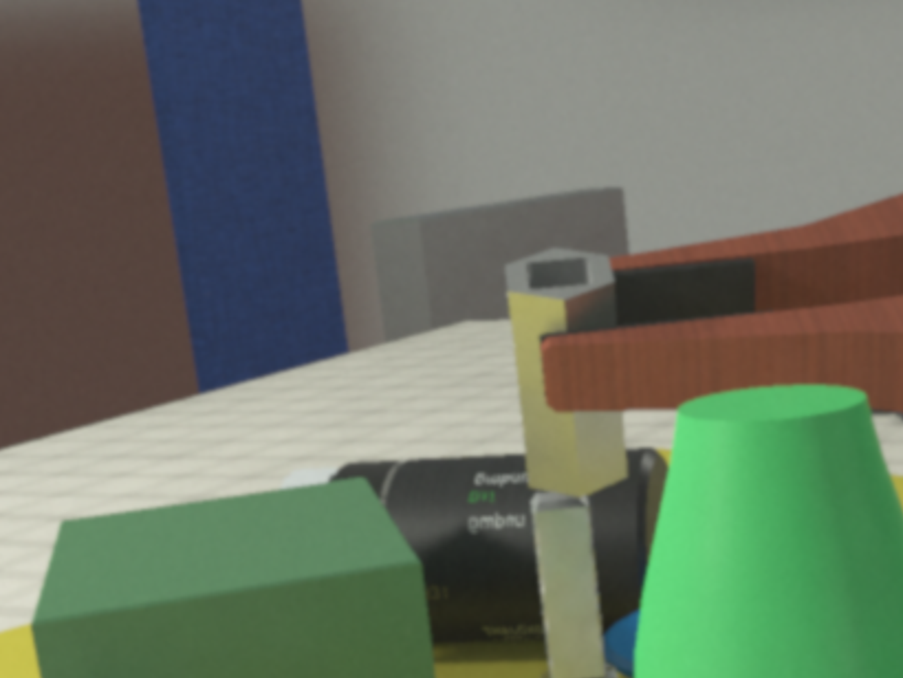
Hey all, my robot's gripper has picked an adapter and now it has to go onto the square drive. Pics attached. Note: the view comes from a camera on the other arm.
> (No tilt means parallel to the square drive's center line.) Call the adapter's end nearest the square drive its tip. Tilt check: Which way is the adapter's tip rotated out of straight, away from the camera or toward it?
The tip is rotated 21° away from the camera.
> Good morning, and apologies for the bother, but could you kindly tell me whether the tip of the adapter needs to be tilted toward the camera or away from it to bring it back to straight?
Toward
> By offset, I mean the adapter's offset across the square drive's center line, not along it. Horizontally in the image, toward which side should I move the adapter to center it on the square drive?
The left.
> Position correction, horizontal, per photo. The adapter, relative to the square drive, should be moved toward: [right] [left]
Left
